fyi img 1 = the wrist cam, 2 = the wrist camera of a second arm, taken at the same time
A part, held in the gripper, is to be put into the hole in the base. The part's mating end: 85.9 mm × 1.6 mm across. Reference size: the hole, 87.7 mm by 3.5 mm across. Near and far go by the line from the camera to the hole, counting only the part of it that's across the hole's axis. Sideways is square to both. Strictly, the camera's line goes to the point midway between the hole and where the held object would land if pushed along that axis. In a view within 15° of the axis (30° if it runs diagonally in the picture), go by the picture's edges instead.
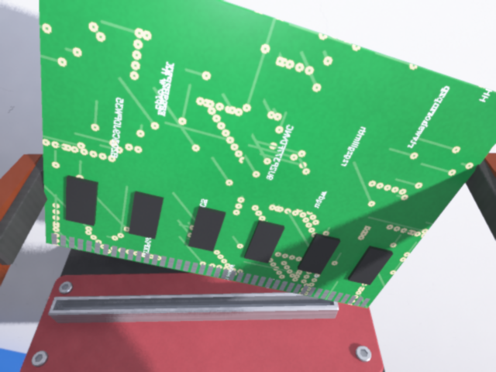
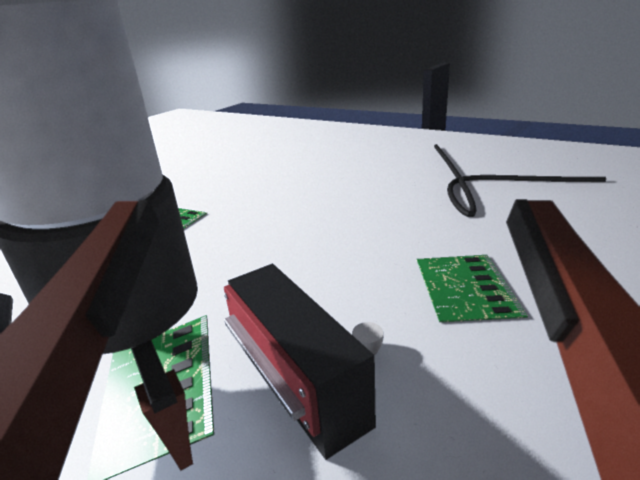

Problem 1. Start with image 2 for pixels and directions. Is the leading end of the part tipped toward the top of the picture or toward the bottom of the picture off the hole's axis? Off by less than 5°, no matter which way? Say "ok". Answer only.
ok

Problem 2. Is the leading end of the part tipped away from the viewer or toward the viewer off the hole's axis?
toward

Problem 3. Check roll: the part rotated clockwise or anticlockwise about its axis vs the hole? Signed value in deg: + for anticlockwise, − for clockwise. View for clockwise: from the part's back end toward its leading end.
-2

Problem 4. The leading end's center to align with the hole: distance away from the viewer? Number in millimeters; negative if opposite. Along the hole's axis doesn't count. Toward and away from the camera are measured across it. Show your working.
Image 2: leading end at (210, 365), hole at (253, 363)
Image 1: leading end at (219, 276), hole at (192, 302)
Let g be the gap along the axis, d the offset away from image 2's camera, and s the offset downward in image 2
s ≈ -9.0 mm
In image 2 it looks 22.2 mm out along the axis: 0.98 g + 0.21 d = 22.2
In image 1 it looks 8.4 mm across the axis (right is positive): 0.94 d - 0.34 s = 8.4
Solving: g = 21.4 mm, d = 5.7 mm
=> -5.7

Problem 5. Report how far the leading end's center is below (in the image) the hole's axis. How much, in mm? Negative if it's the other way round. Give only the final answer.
-9.0

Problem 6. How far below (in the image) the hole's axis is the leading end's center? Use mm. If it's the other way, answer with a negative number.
-9.0
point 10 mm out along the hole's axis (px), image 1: (187, 287)
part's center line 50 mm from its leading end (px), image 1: (284, 100)
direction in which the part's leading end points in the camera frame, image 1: [-0.29, 0.79, 0.54]
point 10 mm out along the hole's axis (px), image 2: (237, 371)
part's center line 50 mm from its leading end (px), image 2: (124, 400)
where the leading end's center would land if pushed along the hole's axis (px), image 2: (245, 349)
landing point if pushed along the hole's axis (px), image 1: (225, 310)

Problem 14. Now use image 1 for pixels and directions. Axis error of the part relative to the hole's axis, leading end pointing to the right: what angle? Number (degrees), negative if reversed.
-22

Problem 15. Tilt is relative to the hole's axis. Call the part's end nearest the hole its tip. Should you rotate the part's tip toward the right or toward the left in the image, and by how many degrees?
Toward the right, 22°

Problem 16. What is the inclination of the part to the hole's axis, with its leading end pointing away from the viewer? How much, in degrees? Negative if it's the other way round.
-7
